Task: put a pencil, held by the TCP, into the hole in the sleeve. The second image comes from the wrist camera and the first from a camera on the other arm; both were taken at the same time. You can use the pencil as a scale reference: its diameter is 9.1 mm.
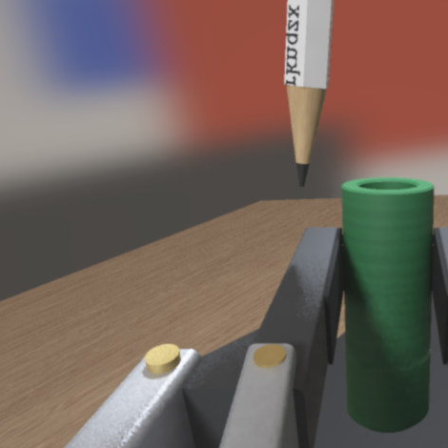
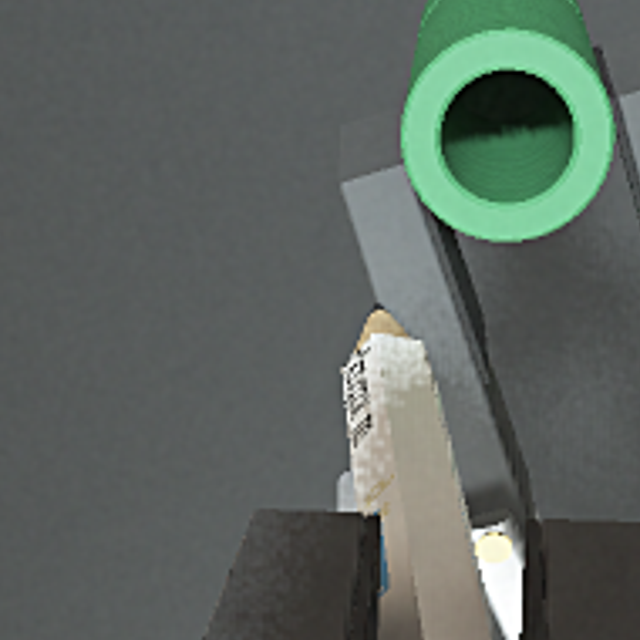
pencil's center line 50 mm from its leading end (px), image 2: [413, 514]
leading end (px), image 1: [301, 186]

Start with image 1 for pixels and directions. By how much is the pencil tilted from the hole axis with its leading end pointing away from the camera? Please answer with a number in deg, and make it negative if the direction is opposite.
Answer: 3

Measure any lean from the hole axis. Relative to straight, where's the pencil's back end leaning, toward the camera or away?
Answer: It's leaning toward the camera.
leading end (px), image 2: [377, 307]

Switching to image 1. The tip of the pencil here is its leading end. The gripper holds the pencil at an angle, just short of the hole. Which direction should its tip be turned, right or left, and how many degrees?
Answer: Right, 6 degrees
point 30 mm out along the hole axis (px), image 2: [512, 220]
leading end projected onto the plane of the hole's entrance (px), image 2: [378, 302]
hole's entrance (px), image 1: [387, 184]

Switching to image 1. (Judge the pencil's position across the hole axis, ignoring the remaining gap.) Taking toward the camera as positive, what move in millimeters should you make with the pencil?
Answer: -10.9 mm

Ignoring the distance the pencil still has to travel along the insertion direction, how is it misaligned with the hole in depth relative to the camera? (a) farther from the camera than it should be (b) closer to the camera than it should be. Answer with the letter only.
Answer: b
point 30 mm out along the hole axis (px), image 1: [387, 46]
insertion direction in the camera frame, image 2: [0.03, -0.42, 0.91]

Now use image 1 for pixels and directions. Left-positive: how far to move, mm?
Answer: -18.7 mm

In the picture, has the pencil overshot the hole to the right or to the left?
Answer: It has overshot to the left.
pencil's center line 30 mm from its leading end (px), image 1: [309, 30]
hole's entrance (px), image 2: [507, 138]
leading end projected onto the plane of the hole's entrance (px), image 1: [302, 194]

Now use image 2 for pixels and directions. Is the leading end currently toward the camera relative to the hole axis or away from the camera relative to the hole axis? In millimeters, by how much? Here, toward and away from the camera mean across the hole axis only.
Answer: away, 18.1 mm

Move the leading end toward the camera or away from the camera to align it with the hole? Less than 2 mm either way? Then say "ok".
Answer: toward

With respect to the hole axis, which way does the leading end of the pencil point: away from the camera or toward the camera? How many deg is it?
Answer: 0 degrees

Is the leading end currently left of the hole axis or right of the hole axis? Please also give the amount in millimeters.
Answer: left, 11.9 mm

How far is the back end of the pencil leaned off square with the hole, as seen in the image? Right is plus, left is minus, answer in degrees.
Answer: 6°

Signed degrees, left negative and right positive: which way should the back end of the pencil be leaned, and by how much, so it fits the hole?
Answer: -6°
